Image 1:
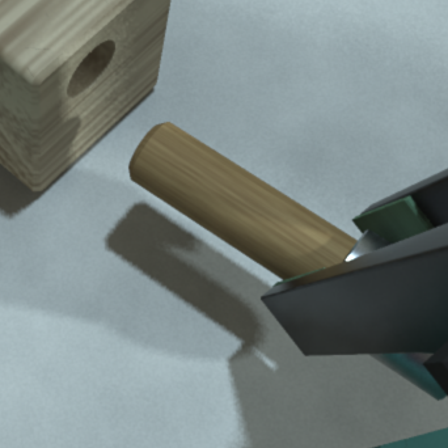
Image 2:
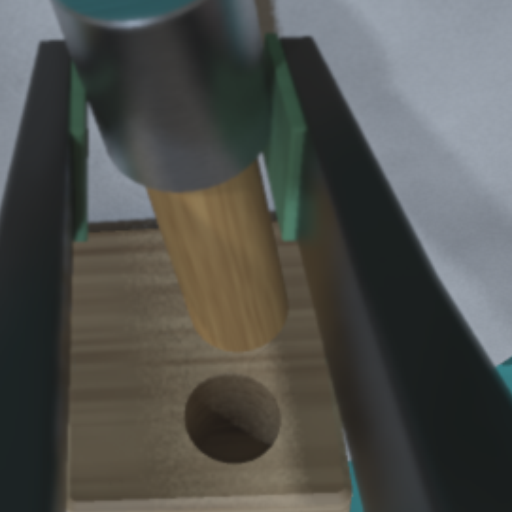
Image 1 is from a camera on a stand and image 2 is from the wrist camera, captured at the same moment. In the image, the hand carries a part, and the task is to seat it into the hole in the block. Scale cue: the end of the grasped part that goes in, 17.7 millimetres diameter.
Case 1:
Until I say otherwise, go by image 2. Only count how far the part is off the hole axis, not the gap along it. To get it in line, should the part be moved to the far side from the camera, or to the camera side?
To the camera side, 10 mm.
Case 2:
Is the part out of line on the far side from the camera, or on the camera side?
On the far side from the camera, 10 mm.
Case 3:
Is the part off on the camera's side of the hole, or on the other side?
the other side
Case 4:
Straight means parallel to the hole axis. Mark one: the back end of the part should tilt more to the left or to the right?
right
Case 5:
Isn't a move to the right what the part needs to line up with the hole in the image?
No
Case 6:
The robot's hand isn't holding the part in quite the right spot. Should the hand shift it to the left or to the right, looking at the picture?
It should shift it to the left.
